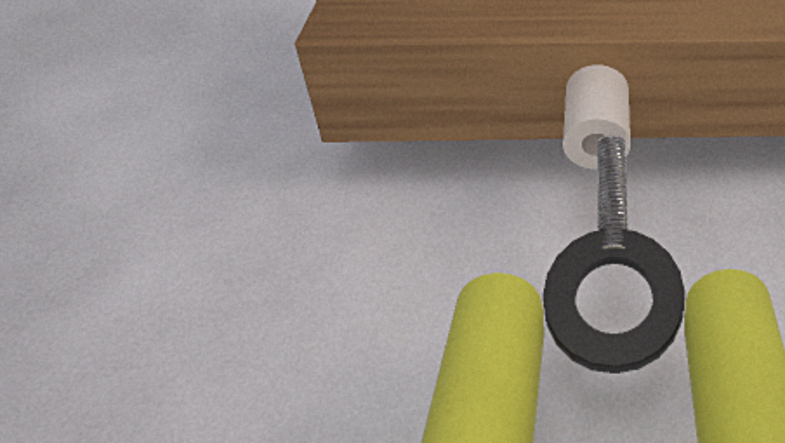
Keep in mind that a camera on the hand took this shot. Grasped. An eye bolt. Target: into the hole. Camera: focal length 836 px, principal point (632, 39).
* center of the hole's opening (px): (596, 144)
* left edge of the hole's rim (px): (581, 144)
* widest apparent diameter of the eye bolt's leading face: 28 px
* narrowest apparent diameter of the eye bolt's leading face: 14 px
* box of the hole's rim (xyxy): [581, 133, 611, 155]
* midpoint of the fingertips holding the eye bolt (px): (614, 311)
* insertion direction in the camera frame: [-0.03, -0.58, 0.81]
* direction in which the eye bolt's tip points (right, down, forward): [-0.03, -0.79, 0.61]

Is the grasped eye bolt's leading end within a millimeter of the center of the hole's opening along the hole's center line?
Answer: yes
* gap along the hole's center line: 1 mm
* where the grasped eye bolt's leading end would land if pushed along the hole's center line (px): (611, 138)

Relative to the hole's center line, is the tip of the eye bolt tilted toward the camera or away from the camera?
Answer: toward

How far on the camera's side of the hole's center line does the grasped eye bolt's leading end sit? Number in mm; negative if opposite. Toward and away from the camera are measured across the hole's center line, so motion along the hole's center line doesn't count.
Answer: 1

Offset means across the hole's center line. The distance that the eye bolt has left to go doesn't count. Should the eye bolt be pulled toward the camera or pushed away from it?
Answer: pushed

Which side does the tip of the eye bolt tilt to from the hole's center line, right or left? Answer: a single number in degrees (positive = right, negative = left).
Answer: -0.6

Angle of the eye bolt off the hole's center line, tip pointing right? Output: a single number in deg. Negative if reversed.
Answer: -0.6
